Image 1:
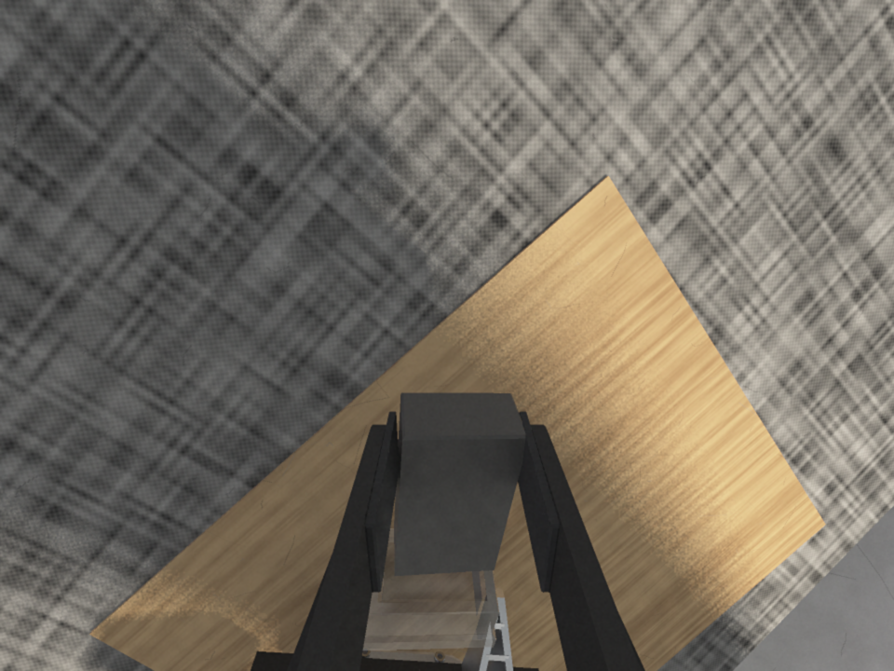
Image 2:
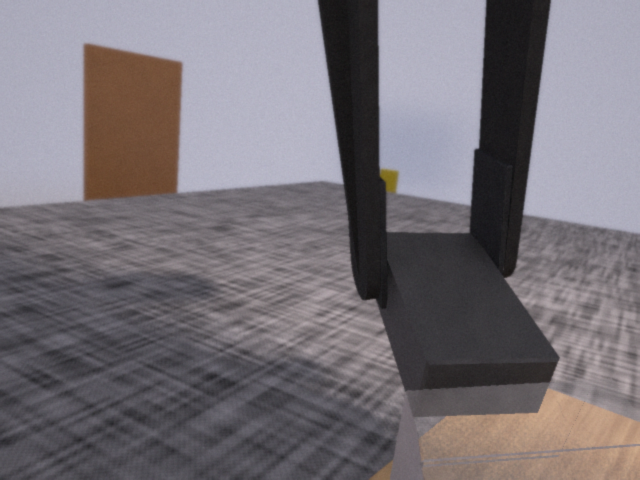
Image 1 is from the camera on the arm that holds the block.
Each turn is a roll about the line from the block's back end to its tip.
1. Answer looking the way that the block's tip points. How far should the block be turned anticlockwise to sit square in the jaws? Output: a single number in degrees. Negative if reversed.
-6.7
